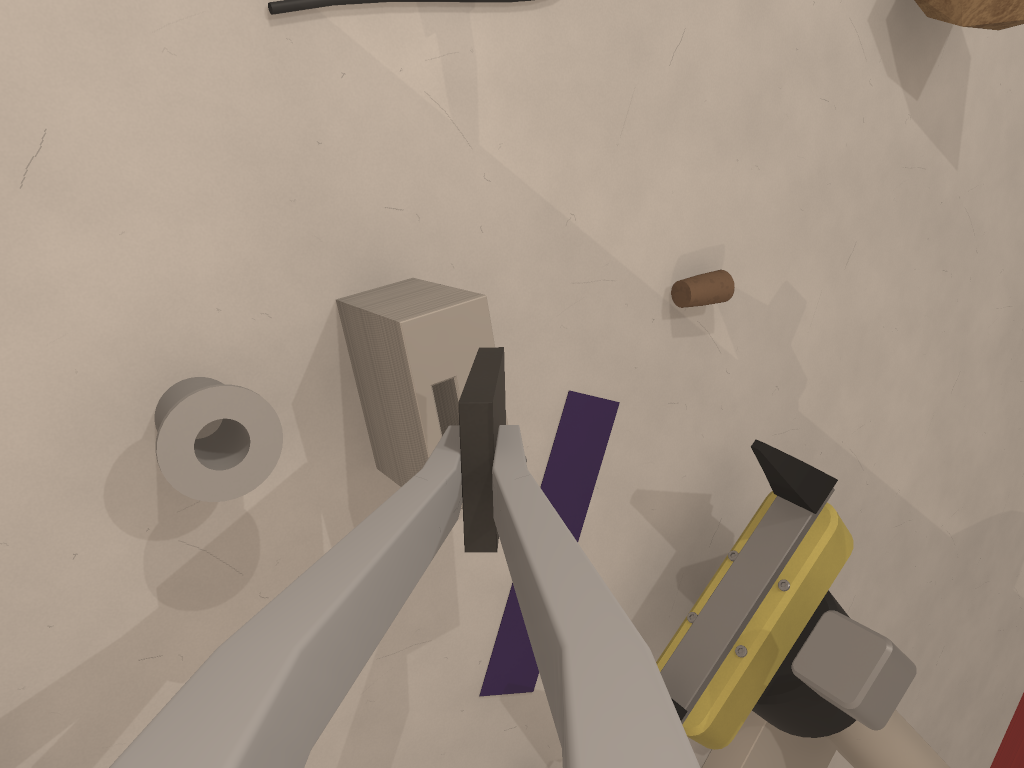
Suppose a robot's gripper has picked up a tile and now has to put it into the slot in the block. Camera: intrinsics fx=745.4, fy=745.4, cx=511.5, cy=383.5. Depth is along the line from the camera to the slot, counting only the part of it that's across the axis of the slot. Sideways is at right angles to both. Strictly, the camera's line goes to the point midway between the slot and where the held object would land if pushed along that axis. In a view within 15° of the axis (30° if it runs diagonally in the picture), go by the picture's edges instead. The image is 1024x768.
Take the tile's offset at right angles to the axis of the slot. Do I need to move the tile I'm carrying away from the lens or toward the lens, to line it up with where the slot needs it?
I need to move it away from the lens.
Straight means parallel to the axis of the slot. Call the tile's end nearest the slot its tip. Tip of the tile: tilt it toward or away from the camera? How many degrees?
Toward, 32°
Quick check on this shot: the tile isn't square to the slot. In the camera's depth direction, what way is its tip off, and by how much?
Away from the camera, 32°
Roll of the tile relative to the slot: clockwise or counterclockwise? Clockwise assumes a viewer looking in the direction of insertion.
clockwise
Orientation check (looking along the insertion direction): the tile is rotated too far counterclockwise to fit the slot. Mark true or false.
False
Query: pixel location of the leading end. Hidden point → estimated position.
(493, 404)
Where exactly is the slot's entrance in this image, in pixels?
(453, 431)
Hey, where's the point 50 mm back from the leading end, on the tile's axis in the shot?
(480, 470)
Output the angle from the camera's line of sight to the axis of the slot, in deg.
34°
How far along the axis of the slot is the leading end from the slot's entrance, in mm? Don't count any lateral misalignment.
26 mm
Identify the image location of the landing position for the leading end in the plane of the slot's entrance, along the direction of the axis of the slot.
(447, 383)
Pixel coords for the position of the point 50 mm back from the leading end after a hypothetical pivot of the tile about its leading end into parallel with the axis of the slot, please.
(618, 461)
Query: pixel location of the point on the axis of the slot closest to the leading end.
(499, 457)
